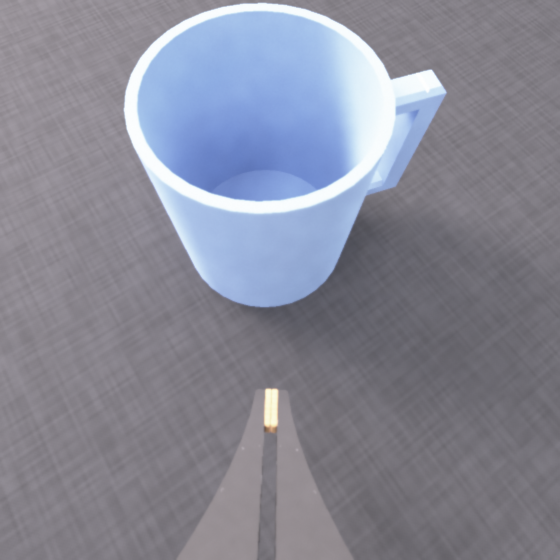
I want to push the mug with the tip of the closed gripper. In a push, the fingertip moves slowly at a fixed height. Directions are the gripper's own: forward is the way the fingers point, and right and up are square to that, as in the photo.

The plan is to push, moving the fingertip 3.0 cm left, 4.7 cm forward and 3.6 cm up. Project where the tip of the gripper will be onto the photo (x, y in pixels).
(203, 240)

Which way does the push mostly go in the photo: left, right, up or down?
up

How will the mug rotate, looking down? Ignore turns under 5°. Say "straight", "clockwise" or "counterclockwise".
clockwise

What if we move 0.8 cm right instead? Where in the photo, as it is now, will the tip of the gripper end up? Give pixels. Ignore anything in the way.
(292, 393)
